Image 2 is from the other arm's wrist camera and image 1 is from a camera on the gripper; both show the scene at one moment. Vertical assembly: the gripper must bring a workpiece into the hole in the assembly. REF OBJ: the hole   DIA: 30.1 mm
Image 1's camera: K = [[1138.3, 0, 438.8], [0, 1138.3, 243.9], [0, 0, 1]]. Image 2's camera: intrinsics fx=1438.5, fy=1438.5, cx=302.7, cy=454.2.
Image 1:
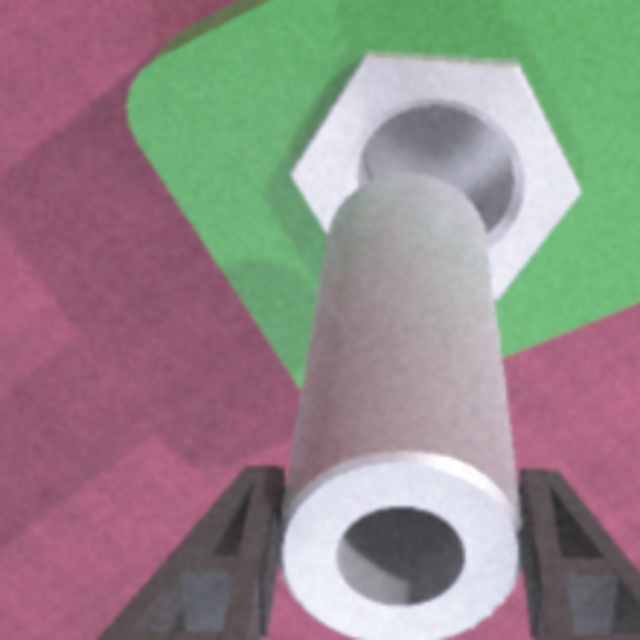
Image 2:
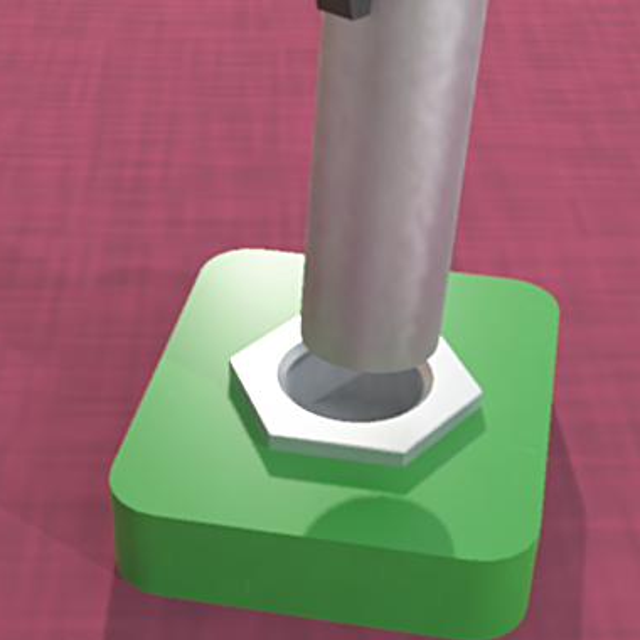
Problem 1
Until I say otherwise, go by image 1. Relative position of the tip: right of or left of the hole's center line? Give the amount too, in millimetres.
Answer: 3.2 mm left

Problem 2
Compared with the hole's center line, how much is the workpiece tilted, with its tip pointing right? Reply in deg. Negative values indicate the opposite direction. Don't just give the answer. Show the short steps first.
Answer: Tip at (406, 247)
50 mm back along its center line: (403, 405)
If it were straight, that would be at (378, 404)
The difference has a component of 24.7 px right
At about 7.15 px/mm, that's 24.7 / 7.15 = 3.5 mm
Its back end leans asin(3.5 / 50) = 4° that way, so its tip points left
Answer: -4

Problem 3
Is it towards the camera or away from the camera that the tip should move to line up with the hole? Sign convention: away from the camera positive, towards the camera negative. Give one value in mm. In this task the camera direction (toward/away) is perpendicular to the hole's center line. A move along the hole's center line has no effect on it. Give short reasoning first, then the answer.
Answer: Image 1: tip at (406, 247), hole at (434, 184)
Image 2: tip at (369, 334), hole at (354, 374)
Let g be the gap along the axis, d the offset away from image 1's camera, and s the offset to the right in image 1
s ≈ -3.2 mm
In image 1 it looks 11.8 mm out along the axis: 0.4 g + 0.92 d + 0.02 s = 11.8
In image 2 it looks 8.3 mm out along the axis: 0.81 g - 0.4 d + 0.43 s = 8.3
Solving: g = 15.1 mm, d = 6.3 mm
Answer: -6.3
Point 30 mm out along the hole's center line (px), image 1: (424, 255)
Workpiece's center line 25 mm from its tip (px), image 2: (380, 224)
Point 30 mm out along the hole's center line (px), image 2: (361, 253)
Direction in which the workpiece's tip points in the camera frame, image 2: [-0.06, 0.81, 0.59]
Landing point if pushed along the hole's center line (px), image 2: (365, 394)
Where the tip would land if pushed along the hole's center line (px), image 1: (413, 212)

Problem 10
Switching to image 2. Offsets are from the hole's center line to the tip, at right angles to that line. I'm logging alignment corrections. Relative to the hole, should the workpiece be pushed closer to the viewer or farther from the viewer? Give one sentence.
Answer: It should be pushed farther from the viewer.

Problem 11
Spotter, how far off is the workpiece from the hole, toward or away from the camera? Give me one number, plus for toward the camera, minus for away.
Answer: +6.7 mm

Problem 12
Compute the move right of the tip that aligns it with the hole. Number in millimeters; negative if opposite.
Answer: -2.5

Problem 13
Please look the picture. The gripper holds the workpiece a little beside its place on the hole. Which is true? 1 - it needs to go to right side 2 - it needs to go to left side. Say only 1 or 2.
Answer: 2
